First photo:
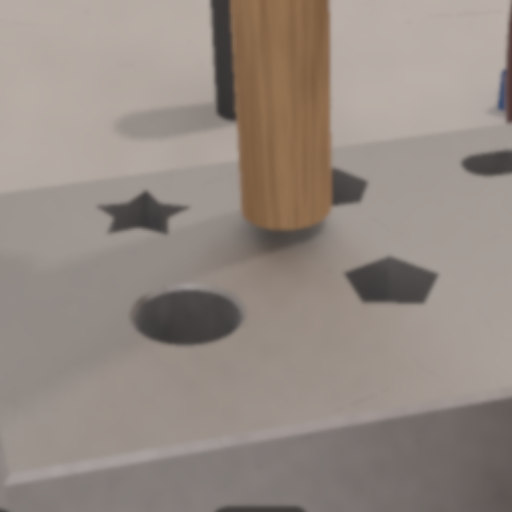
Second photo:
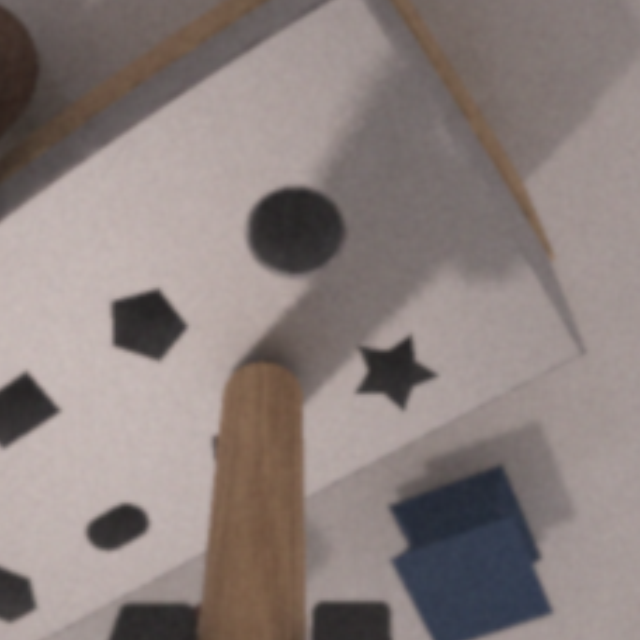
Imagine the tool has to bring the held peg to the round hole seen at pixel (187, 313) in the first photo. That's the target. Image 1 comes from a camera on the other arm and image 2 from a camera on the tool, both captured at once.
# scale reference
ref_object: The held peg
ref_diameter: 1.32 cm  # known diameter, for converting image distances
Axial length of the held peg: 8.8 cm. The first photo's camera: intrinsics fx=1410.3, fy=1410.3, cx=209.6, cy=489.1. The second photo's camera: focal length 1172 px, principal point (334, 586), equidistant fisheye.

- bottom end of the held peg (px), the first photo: (286, 208)
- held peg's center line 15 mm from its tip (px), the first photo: (283, 110)
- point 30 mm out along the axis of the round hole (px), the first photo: (180, 99)
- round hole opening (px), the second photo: (295, 232)
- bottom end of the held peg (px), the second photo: (262, 398)
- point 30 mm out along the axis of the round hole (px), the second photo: (285, 311)
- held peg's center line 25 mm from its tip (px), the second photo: (259, 480)
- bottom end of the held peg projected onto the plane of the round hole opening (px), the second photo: (263, 392)
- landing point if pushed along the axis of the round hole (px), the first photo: (286, 221)

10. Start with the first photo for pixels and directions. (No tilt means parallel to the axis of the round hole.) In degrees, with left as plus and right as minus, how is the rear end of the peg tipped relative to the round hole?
+2°

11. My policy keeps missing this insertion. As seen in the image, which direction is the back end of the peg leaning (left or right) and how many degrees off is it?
Left, 2 degrees

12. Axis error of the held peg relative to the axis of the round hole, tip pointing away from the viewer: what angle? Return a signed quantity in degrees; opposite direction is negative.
-1

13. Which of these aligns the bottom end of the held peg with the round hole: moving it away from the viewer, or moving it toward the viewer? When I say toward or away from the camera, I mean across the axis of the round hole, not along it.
toward

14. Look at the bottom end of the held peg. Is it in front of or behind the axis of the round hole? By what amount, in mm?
behind, 25 mm
